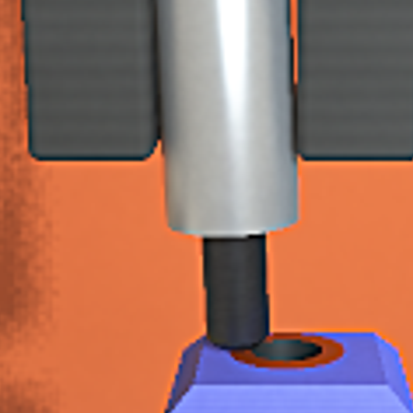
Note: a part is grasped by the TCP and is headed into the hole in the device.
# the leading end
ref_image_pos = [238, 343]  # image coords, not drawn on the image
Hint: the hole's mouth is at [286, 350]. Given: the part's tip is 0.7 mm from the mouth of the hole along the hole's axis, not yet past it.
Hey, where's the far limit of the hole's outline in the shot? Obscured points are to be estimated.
[285, 339]
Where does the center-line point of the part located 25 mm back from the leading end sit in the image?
[225, 54]
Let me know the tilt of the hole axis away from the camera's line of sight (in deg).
72°
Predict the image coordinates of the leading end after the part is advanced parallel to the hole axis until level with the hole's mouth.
[238, 351]
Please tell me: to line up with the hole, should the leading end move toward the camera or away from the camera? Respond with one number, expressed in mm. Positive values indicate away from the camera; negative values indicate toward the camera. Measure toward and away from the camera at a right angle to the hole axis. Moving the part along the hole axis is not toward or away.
0
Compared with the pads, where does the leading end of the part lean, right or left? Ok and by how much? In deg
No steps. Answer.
Right, 2°
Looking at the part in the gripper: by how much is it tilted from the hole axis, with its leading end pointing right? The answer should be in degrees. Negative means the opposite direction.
2
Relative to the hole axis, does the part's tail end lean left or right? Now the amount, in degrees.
Left, 2°
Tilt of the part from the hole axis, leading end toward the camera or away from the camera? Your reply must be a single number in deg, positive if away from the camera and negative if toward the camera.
3
